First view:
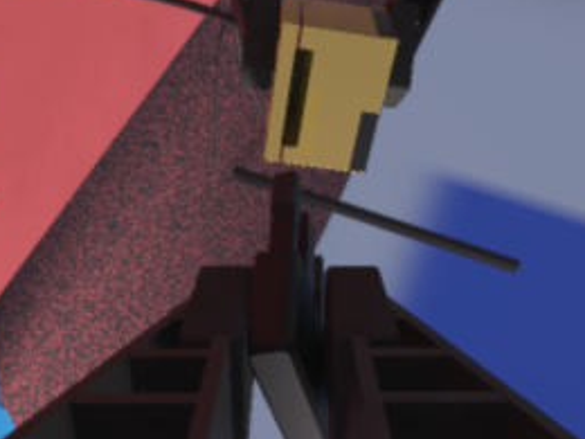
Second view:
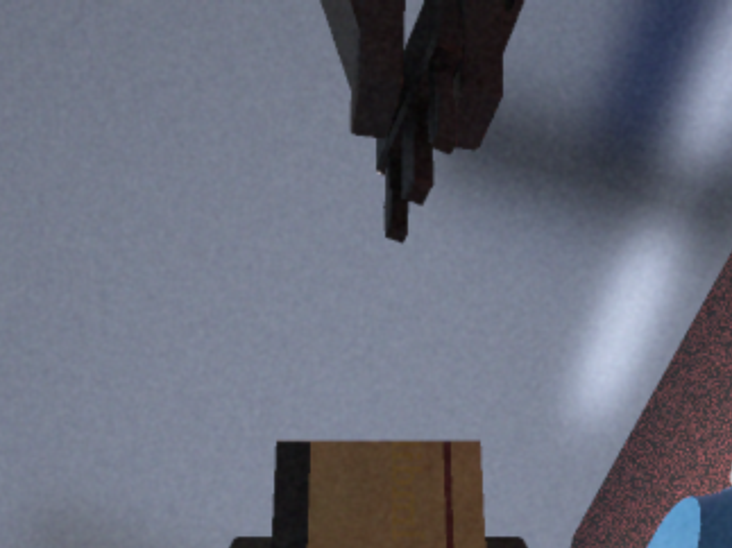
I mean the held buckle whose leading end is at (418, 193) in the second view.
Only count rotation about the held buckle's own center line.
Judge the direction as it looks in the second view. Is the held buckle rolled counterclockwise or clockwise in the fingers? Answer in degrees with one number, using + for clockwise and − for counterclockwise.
14
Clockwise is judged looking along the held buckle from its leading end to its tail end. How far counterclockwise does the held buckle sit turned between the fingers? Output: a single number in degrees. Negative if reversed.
-14
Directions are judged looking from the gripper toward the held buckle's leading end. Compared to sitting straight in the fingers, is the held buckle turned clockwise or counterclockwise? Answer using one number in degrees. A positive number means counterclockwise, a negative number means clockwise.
14
